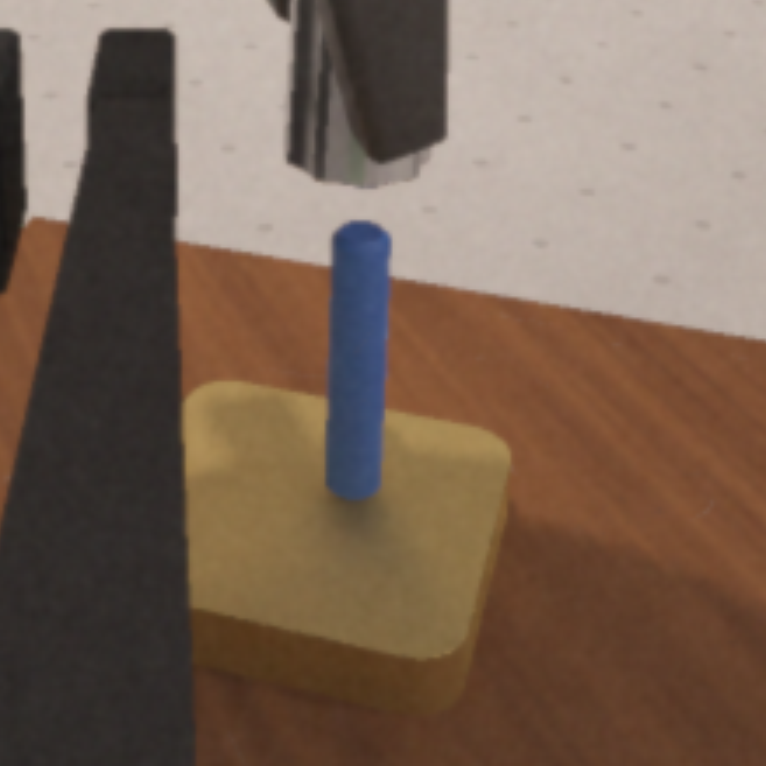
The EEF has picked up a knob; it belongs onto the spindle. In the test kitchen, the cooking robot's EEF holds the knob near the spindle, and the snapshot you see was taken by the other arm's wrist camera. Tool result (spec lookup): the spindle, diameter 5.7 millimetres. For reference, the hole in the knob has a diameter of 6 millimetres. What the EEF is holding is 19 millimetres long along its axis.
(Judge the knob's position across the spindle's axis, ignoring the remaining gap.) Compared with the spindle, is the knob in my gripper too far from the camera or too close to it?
It's too far from the camera.
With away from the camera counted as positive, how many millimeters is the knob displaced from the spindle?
2 mm
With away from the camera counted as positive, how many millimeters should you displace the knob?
-2 mm
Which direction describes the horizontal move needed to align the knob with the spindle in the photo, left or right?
Right
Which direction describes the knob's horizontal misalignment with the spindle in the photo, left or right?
Left
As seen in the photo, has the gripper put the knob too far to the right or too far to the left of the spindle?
It has put it too far to the left.
